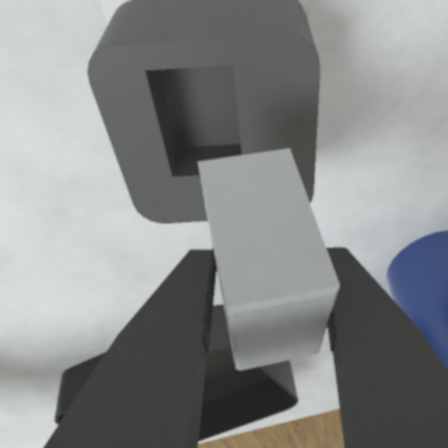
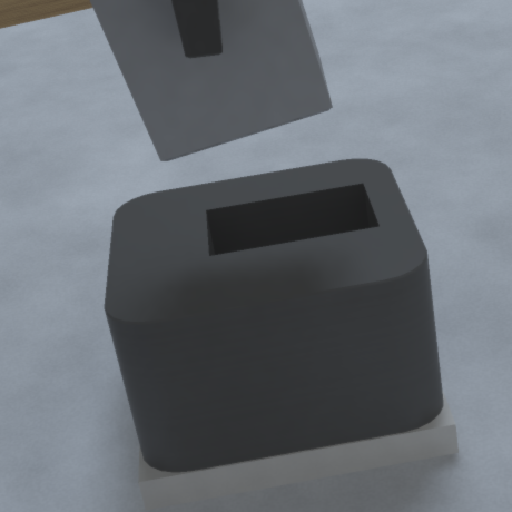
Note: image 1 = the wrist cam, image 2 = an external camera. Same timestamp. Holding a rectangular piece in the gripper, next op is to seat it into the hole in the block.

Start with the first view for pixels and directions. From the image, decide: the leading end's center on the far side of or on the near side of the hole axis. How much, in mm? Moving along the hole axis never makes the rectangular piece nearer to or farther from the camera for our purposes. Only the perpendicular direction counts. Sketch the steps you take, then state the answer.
The first view: leading end at (245, 199), hole at (199, 126)
The second view: leading end at (244, 110), hole at (289, 218)
Let g be the gap along the axis, d the offset away from the first view's camera, and s the offset to the right in the first view
s ≈ 16.5 mm
In the first view it looks 19.6 mm out along the axis: 0.5 g + 0.86 d - 0.09 s = 19.6
In the second view it looks 25.6 mm out along the axis: 0.92 g + 0.05 d - 0.4 s = 25.6
Solving: g = 34.8 mm, d = 4.3 mm
=> Far side, 4.3 mm

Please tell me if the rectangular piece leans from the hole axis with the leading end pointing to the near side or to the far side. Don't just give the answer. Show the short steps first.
Leading end at (245, 199)
30 mm back along its center line: (266, 277)
If it were straight, that would be at (247, 269)
The difference has a component of 9.7 px to the far side
At about 2.38 px/mm, that's 9.7 / 2.38 = 4.1 mm
Its back end leans asin(4.1 / 30) = 8° that way, so its leading end points to the near side
=> Near side

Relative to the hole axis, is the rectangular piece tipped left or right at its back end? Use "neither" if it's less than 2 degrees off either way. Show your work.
Leading end at (245, 199)
30 mm back along its center line: (266, 277)
If it were straight, that would be at (247, 269)
The difference has a component of 20.2 px right
At about 3.57 px/mm, that's 20.2 / 3.57 = 5.7 mm
Its back end leans asin(5.7 / 30) = 11° that way, so its leading end points left
=> Right

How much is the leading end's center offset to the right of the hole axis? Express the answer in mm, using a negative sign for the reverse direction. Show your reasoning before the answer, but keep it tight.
Leading end at (245, 199), hole at (199, 126)
Gap along the axis ≈ 34.8 mm
Pushed straight in, it lands at (244, 140)
Its miss has a component of 45.3 px right
Scale that way ≈ 2.75 px/mm
Offset = 45.3 / 2.75 = 16.5 mm
=> 16.5

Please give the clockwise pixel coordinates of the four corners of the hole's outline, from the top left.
(144, 70), (232, 65), (243, 172), (172, 177)

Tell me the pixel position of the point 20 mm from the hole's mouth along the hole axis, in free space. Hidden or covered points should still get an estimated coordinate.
(196, 158)

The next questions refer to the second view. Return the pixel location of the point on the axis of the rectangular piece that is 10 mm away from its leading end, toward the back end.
(229, 72)

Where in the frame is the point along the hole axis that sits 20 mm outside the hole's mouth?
(277, 143)

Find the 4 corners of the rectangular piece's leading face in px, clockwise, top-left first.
(166, 109), (316, 62), (328, 110), (167, 161)

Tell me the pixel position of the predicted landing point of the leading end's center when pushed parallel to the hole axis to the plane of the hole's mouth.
(268, 248)

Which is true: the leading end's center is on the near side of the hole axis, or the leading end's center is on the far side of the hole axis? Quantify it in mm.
Near side, 15.8 mm

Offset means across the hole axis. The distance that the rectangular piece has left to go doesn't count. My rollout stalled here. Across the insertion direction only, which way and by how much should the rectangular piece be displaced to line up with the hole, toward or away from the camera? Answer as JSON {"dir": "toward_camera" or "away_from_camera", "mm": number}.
{"dir": "away_from_camera", "mm": 15.8}

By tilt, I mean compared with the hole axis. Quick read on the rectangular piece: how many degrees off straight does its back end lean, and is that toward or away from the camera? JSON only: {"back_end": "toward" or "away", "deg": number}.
{"back_end": "toward", "deg": 10}

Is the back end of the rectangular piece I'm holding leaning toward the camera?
Yes.
